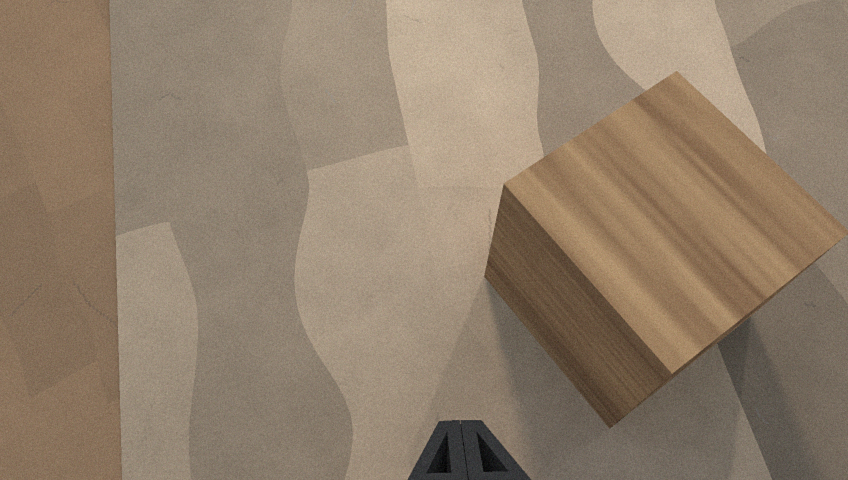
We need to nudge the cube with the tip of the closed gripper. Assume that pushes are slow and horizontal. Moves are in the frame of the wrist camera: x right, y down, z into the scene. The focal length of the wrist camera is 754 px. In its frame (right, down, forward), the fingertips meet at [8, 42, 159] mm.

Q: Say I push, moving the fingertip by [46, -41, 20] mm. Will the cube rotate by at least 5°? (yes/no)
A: no
